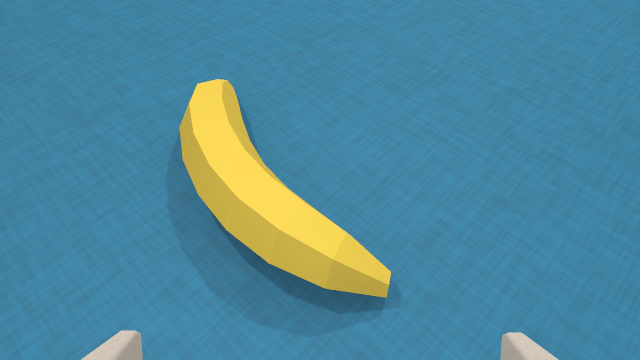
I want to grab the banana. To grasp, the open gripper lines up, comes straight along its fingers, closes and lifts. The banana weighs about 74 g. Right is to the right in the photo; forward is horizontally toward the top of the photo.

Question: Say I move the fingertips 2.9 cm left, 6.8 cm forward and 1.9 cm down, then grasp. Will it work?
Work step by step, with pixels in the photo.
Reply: Open fingertips: (129, 193) and (364, 194)
Their height above the table: 2.5 cm
Way in: clear.
The fingers overlap it by 1.1 cm from their tips.
They meet a corner or a slope.
That's too steep for friction to hold.
Answer: No
